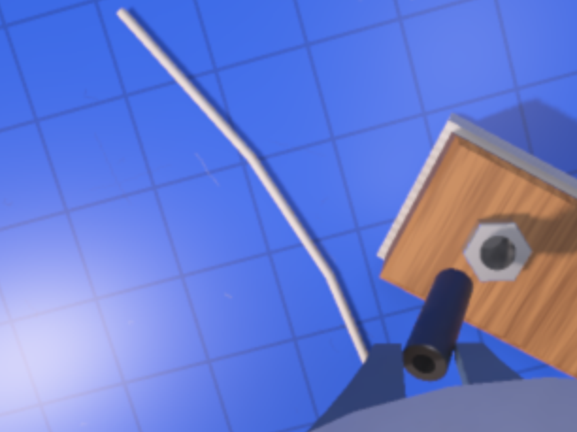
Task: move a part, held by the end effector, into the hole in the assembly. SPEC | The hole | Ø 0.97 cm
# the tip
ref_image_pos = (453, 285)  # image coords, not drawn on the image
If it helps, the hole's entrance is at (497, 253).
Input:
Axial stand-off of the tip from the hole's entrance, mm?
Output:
19.6 mm

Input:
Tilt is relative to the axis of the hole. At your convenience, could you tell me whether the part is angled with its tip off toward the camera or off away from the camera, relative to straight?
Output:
Toward

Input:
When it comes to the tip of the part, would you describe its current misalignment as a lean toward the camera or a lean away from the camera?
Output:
Toward

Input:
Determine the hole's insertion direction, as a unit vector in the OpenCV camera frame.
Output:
[0.07, -0.24, 0.97]

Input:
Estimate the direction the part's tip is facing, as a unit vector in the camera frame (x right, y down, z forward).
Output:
[0.31, -0.49, 0.82]

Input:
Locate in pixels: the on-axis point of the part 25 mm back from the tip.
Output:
(427, 355)

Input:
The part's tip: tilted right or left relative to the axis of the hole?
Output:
right

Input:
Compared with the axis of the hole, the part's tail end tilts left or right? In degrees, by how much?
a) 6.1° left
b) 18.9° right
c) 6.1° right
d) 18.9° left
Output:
d

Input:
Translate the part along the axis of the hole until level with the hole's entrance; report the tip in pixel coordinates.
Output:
(450, 262)
